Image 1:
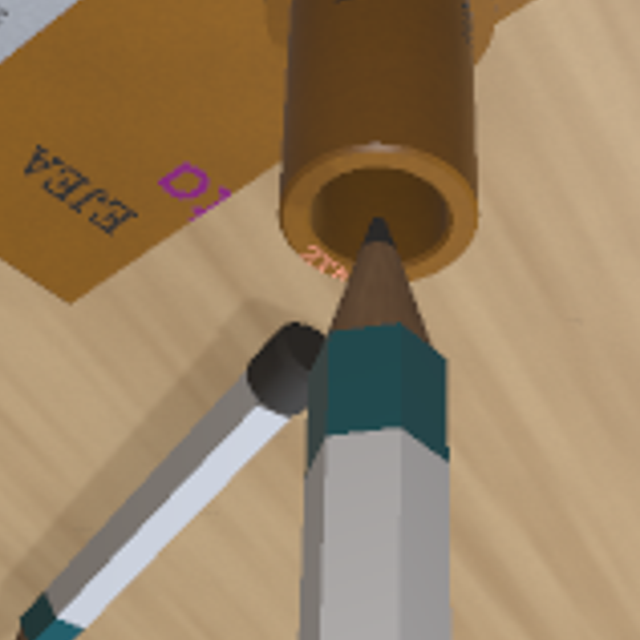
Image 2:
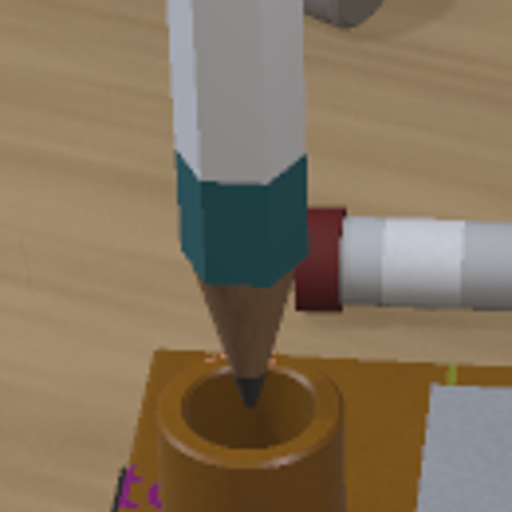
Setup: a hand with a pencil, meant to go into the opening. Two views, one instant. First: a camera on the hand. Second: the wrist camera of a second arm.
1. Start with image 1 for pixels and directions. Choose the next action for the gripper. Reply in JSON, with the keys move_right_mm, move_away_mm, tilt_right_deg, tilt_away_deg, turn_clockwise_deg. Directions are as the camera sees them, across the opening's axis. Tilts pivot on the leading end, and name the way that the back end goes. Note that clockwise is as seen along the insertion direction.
{"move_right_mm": 0.0, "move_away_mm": 0.1, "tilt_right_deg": 0, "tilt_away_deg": 0, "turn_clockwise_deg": 0}
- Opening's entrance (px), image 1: (378, 220)
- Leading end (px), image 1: (378, 221)
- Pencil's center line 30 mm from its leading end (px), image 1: (375, 541)
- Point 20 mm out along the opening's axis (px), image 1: (375, 422)
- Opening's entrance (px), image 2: (250, 405)
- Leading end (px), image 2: (250, 404)
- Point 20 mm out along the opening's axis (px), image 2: (243, 197)
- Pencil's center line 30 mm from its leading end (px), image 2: (237, 83)
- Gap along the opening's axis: 0 mm
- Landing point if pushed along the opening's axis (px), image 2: (250, 405)
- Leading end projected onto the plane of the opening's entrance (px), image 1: (378, 219)
